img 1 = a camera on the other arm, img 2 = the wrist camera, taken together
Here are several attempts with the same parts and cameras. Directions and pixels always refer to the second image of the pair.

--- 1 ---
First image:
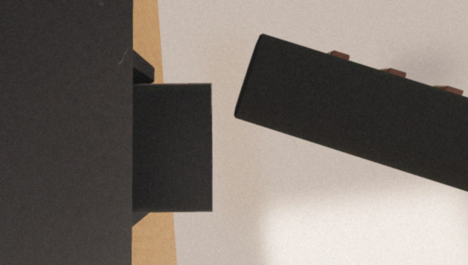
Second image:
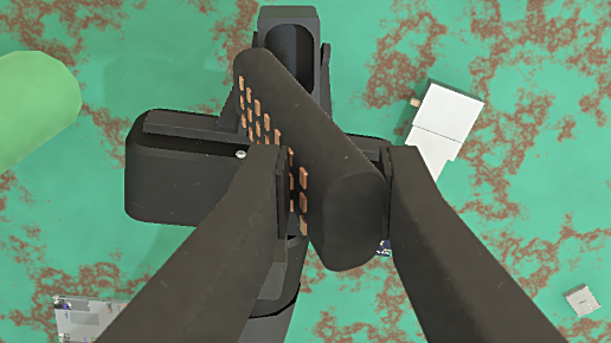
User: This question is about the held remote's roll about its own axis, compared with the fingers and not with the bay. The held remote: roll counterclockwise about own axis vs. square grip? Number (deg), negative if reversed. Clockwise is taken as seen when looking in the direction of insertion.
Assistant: -1.3
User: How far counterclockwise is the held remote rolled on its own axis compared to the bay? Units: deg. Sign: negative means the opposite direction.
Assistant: 0.7
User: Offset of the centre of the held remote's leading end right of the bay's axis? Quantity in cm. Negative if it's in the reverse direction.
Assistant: -1.48

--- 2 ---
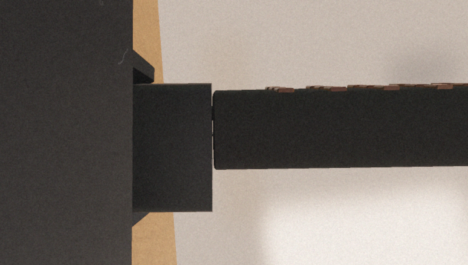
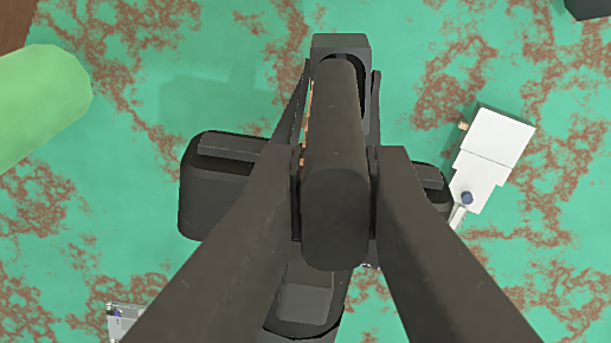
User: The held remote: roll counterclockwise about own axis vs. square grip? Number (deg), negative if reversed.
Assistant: 0.0
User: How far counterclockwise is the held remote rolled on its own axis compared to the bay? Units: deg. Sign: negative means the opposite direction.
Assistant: 0.0
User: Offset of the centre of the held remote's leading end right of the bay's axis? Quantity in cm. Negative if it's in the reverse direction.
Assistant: -0.24

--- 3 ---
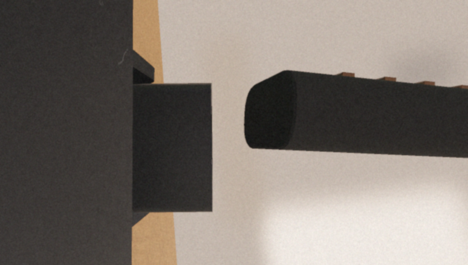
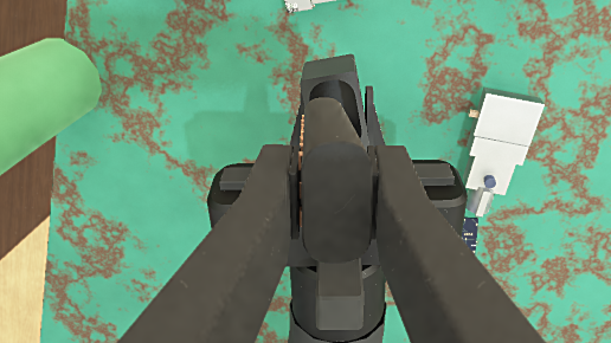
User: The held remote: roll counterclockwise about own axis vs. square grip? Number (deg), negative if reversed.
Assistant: 0.4
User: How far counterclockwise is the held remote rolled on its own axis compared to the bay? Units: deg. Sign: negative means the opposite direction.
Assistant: -11.1
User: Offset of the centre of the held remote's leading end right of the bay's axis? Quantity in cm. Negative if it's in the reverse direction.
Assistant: -0.54

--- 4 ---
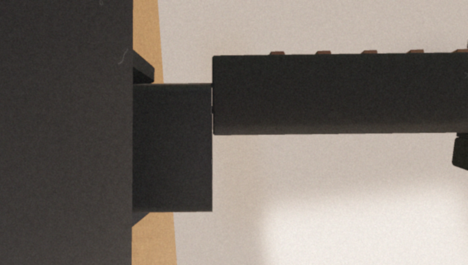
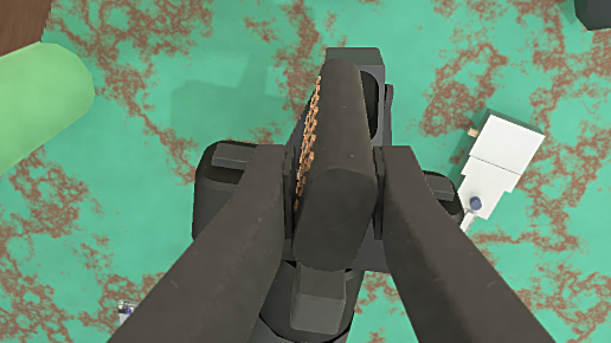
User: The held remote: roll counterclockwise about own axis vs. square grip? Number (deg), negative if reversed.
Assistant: -15.8
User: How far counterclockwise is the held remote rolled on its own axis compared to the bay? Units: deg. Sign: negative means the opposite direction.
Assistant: -15.8
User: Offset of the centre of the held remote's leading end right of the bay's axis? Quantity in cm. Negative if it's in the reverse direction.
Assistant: -0.87

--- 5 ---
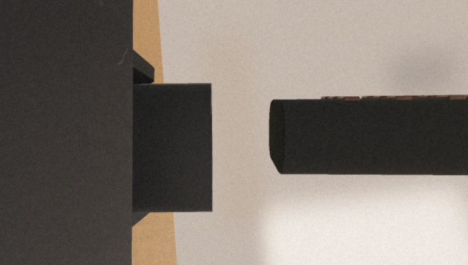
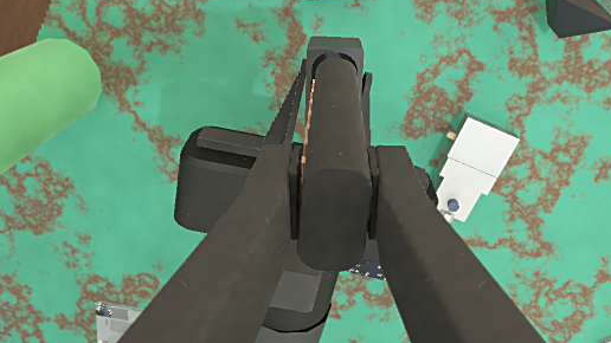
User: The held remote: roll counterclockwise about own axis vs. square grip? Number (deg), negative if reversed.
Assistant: -4.6
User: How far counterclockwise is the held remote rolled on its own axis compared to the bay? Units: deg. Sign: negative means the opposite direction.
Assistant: -2.6
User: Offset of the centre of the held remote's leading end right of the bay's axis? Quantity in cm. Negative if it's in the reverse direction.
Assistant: 0.03

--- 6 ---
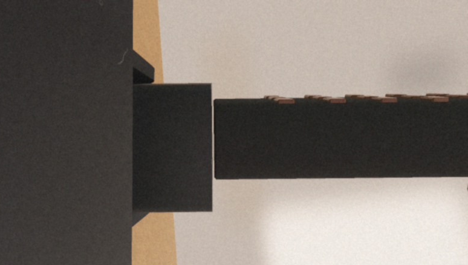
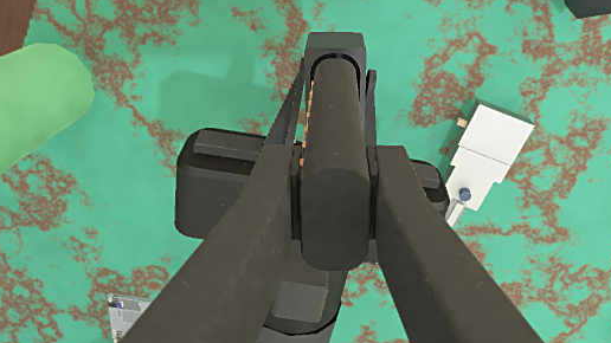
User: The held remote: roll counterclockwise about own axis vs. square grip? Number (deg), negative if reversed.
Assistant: 0.0
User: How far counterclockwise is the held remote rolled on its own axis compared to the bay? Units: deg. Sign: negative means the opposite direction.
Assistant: 0.0
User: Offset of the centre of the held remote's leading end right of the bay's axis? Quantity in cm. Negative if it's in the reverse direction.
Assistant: 0.00
